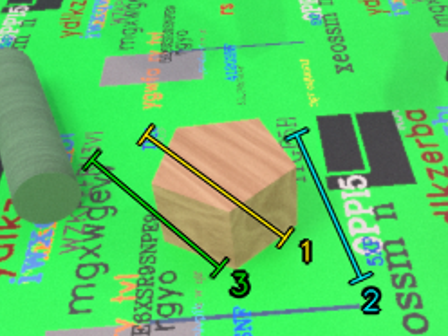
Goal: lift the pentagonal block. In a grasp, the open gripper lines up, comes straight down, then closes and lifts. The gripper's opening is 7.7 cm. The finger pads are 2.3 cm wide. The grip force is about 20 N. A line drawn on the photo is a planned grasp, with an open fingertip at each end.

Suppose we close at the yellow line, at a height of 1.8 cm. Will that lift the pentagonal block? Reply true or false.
true
